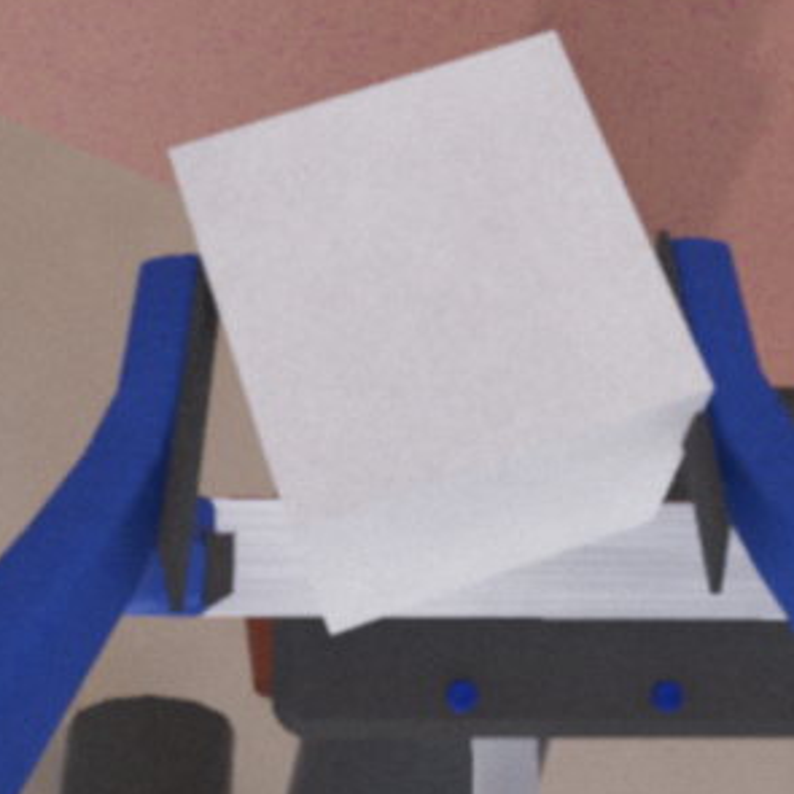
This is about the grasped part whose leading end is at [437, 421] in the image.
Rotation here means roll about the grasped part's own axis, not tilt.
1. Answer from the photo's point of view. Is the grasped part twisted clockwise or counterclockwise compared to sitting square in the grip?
Counterclockwise
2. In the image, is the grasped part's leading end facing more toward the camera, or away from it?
Away
